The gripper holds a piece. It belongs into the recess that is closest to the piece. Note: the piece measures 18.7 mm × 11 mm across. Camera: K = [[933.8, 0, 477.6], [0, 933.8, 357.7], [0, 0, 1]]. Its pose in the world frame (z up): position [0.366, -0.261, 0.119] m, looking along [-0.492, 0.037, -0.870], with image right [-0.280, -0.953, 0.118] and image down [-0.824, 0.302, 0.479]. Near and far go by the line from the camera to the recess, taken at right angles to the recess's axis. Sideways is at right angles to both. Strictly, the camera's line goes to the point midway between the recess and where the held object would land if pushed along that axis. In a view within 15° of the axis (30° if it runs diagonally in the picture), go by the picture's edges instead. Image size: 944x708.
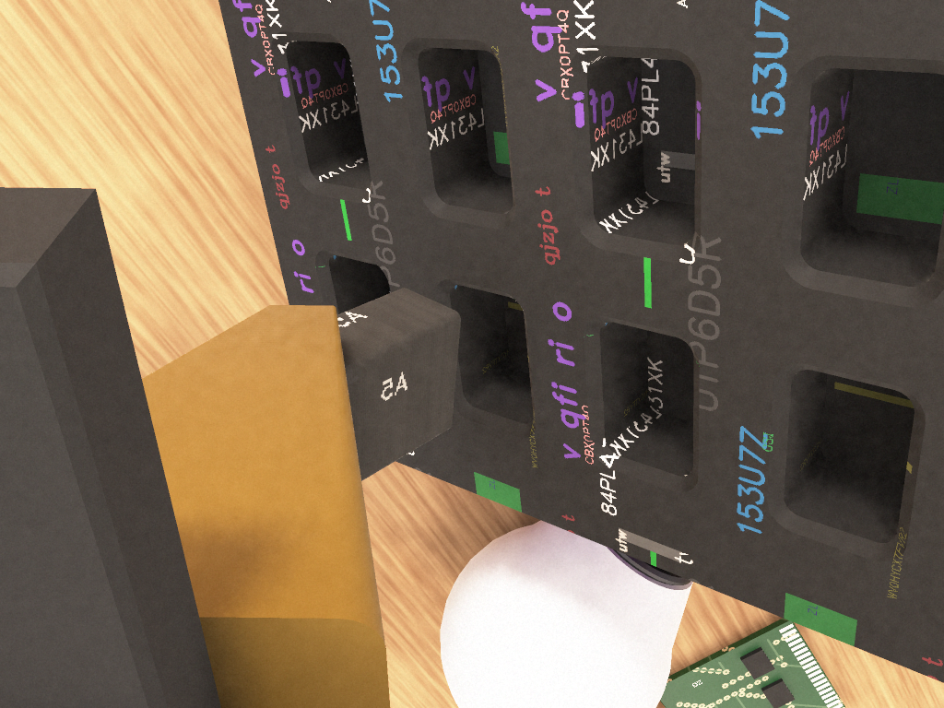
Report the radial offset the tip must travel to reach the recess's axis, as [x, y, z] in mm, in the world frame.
[-4.8, -0.8, 1.6]
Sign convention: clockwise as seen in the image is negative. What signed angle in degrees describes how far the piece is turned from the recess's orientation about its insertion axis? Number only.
-9
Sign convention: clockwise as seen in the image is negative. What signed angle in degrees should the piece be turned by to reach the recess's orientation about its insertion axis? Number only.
9
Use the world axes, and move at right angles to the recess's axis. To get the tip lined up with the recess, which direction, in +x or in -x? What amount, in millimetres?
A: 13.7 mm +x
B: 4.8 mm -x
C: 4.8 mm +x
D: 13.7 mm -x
B
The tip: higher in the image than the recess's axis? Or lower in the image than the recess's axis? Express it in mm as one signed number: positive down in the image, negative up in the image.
-5.0
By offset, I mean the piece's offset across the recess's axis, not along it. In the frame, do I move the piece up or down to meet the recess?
down
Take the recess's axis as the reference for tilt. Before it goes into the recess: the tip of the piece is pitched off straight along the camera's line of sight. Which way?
Away from the lens
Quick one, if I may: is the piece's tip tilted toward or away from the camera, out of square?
Away
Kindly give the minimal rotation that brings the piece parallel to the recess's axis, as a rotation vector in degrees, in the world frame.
[0, -5, 5]
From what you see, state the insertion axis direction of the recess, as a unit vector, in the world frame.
[-0.12, -0.70, -0.71]
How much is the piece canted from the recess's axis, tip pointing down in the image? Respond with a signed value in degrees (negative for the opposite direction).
6
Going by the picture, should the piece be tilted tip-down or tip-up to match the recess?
tip-up
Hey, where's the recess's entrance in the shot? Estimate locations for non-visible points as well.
(485,360)
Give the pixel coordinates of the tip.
(427,358)
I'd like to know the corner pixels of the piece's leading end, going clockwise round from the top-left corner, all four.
(401,285), (462,312), (452,430), (395,400)
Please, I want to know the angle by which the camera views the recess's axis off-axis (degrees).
49°
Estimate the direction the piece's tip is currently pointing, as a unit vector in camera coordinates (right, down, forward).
[0.63, -0.34, 0.70]
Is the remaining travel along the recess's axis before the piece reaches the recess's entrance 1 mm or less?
No
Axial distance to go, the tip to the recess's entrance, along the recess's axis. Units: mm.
9.6 mm
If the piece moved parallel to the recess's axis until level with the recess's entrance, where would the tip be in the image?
(469,329)
